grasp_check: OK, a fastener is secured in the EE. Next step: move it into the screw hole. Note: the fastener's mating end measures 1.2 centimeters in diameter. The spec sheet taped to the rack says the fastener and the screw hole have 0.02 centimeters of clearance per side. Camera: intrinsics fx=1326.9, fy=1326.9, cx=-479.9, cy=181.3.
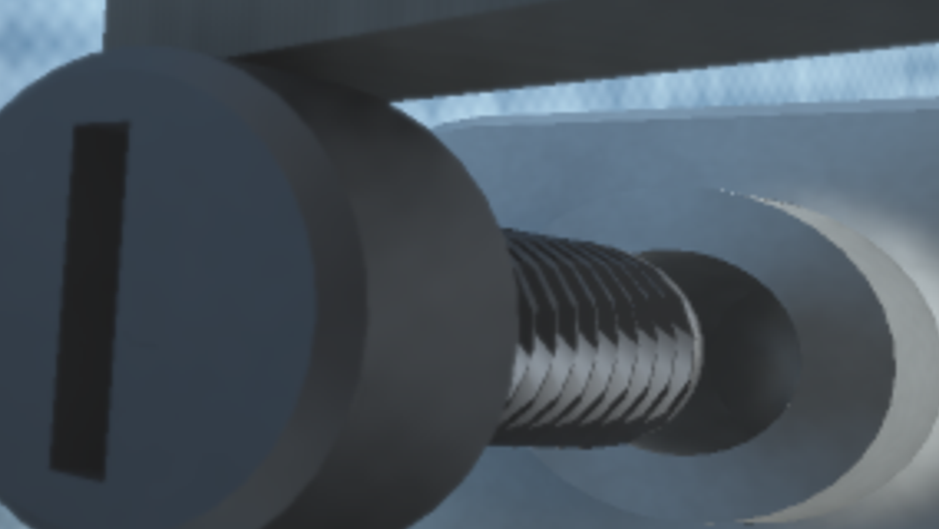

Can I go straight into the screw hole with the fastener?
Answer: Yes. It's lined up and straight, so slide it straight in.
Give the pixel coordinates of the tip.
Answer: (581, 343)
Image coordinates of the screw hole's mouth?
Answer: (667, 351)
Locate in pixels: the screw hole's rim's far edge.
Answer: (551, 340)
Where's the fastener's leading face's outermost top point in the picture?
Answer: (586, 243)
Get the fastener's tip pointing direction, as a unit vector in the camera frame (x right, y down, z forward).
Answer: [0.89, 0.10, 0.44]
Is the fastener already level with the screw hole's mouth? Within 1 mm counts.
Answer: No
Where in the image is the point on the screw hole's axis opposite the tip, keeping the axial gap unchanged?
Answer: (584, 343)
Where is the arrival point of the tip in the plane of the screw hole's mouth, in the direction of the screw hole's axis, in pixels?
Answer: (664, 351)
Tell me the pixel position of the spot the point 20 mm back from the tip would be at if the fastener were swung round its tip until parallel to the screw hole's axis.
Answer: (367, 324)
